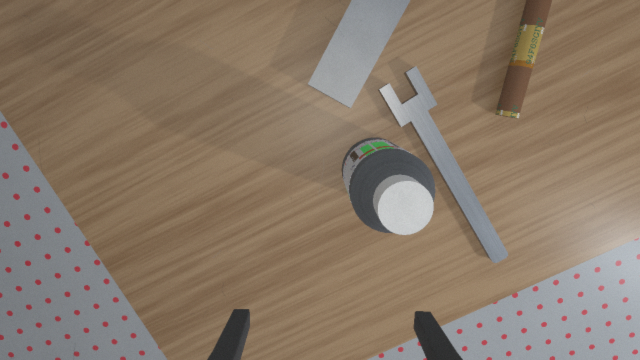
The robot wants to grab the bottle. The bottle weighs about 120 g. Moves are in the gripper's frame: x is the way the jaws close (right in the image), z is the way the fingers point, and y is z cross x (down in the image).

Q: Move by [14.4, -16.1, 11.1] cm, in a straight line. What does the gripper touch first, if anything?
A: Nothing

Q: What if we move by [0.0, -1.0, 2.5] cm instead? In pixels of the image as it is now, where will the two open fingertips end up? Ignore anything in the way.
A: [257, 273] and [403, 275]

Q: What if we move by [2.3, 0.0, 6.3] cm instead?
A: [304, 261] and [425, 263]

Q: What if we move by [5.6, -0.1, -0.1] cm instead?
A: [372, 320] and [535, 322]

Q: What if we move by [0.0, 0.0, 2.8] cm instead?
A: [258, 288] and [400, 290]

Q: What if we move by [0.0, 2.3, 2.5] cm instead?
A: [258, 331] and [399, 333]
